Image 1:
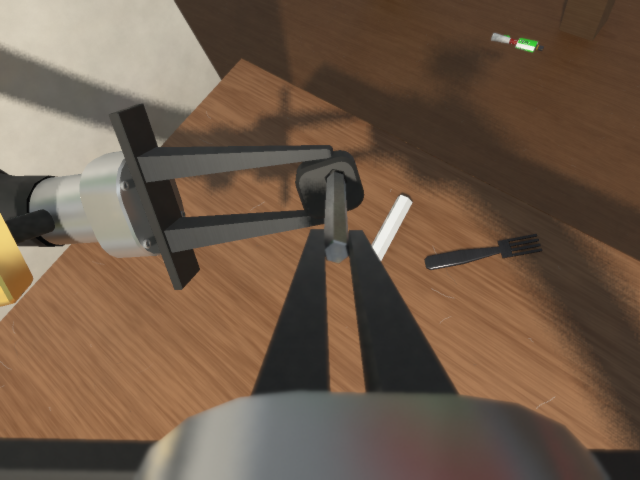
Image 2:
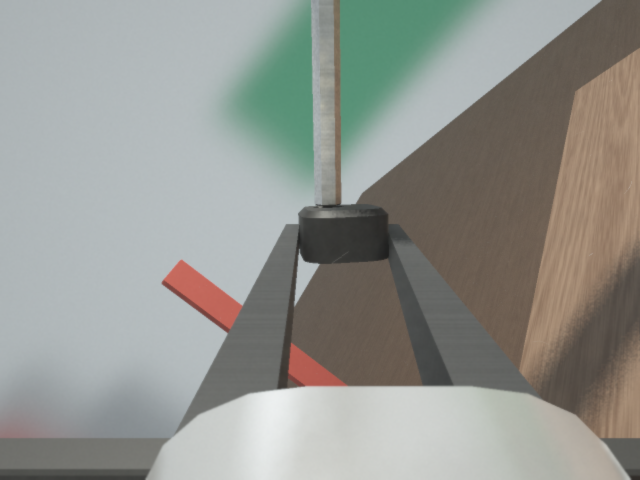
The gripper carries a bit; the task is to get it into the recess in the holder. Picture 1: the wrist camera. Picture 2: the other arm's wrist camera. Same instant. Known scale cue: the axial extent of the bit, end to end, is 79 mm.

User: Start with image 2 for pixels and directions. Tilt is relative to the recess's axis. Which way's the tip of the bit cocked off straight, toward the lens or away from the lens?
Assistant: Away
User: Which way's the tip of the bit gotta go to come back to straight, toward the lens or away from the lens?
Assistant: Toward
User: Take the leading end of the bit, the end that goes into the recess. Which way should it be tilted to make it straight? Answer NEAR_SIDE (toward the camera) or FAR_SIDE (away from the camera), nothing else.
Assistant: NEAR_SIDE
